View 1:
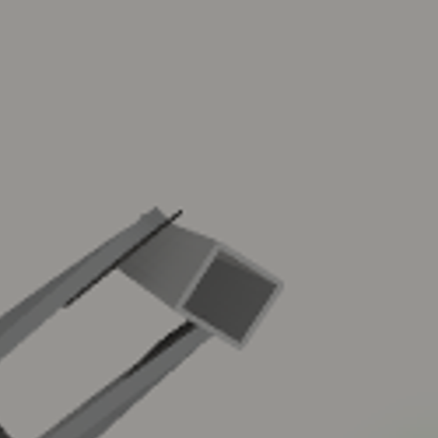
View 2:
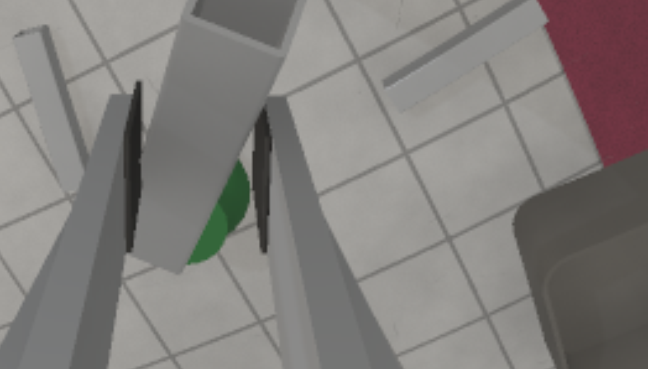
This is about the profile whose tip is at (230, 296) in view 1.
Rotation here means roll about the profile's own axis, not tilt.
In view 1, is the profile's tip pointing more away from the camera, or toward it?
toward
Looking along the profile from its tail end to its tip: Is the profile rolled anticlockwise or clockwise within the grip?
clockwise
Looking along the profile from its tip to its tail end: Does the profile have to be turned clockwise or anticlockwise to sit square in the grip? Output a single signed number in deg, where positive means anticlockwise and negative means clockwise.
-19
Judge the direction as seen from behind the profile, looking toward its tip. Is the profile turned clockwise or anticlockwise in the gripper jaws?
clockwise
